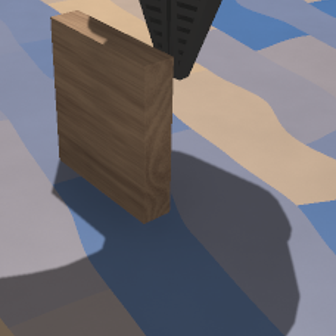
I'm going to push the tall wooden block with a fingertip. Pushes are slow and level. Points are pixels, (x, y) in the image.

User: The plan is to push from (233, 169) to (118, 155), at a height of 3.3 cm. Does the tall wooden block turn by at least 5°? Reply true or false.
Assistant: true
